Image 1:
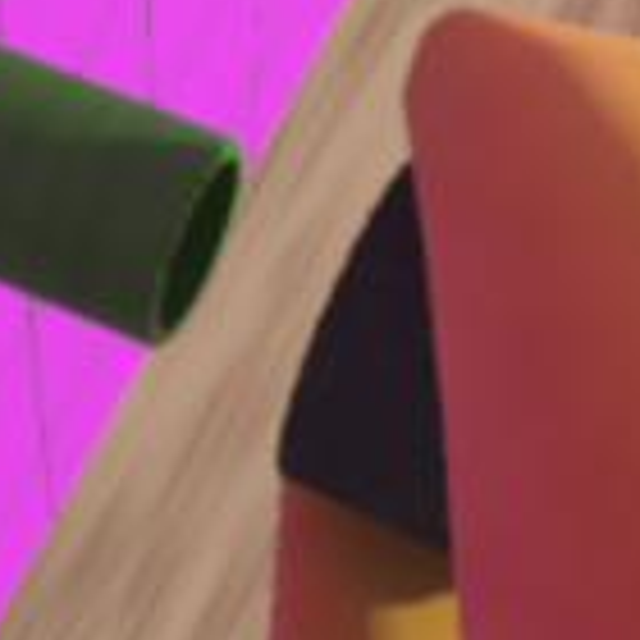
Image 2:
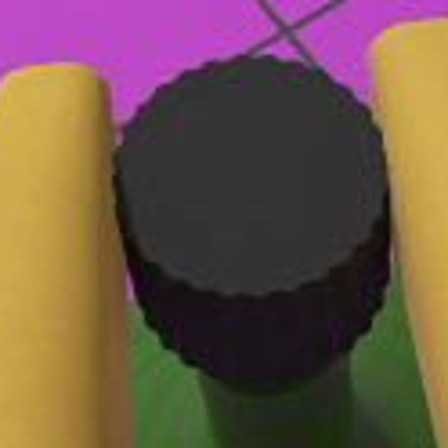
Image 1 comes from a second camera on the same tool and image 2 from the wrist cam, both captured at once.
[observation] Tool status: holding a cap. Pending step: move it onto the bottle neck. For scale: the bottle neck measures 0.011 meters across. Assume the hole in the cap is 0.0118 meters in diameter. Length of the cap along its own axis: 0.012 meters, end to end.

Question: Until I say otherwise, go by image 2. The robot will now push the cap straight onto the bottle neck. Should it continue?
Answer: Yes. It's lined up and straight, so push it straight on.
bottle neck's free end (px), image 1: (199, 244)
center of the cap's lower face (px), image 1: (354, 312)
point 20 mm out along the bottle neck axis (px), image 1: (587, 404)
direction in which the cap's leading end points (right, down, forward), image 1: [-0.89, -0.39, 0.22]
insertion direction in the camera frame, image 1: [-0.90, -0.37, 0.22]
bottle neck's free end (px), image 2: (266, 324)
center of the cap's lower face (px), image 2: (260, 265)
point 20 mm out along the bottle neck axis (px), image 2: (241, 170)
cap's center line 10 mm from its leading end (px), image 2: (251, 186)
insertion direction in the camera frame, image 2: [0.13, 0.60, 0.79]
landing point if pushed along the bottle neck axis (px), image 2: (269, 323)
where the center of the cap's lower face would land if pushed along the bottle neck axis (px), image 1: (198, 248)
